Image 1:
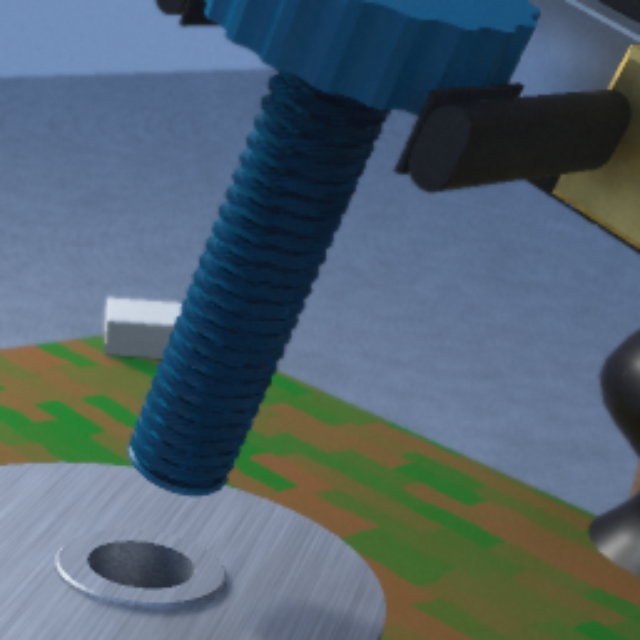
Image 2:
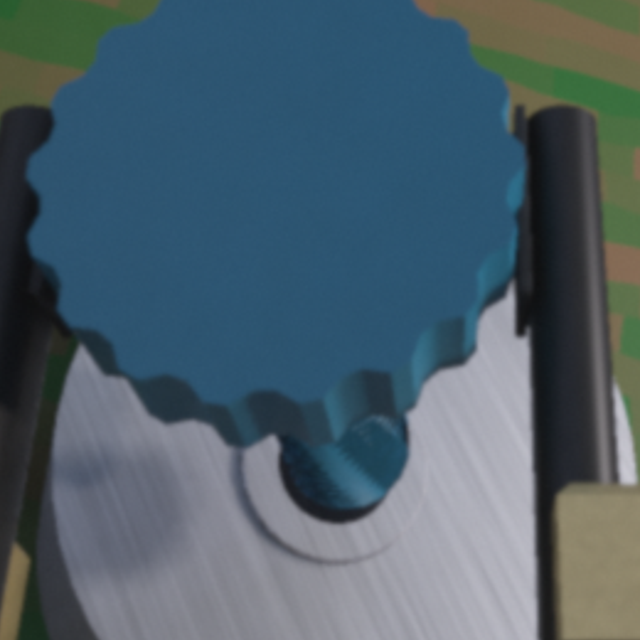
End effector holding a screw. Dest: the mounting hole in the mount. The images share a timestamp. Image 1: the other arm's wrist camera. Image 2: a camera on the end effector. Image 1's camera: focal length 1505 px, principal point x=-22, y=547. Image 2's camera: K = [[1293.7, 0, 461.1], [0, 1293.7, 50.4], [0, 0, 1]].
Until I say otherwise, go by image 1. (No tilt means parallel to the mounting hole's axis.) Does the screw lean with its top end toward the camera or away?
toward
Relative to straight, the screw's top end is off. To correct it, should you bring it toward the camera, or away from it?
away
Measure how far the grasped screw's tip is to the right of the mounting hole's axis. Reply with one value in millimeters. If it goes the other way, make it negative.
3
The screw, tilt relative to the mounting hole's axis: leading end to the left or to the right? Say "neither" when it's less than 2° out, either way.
Left
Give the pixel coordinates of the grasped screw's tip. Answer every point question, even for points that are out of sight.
x=176, y=465
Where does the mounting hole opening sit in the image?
x=141, y=564
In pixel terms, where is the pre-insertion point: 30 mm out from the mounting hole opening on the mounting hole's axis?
x=162, y=379
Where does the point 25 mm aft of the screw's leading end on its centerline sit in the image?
x=234, y=324
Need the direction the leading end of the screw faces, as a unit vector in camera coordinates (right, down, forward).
[-0.24, 0.75, 0.62]
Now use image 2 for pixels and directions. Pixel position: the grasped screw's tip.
x=348, y=447
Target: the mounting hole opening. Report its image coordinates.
x=337, y=462
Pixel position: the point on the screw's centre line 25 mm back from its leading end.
x=332, y=382
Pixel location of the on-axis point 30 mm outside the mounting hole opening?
x=393, y=394
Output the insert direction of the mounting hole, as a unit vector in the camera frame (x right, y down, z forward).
[-0.30, 0.52, 0.80]
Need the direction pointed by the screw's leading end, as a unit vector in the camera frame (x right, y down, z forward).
[0.00, 0.55, 0.84]
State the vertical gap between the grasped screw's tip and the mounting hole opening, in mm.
17
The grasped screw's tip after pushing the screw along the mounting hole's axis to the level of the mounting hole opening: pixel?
x=320, y=481
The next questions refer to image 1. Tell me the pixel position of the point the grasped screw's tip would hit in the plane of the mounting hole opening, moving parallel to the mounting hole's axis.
x=163, y=565
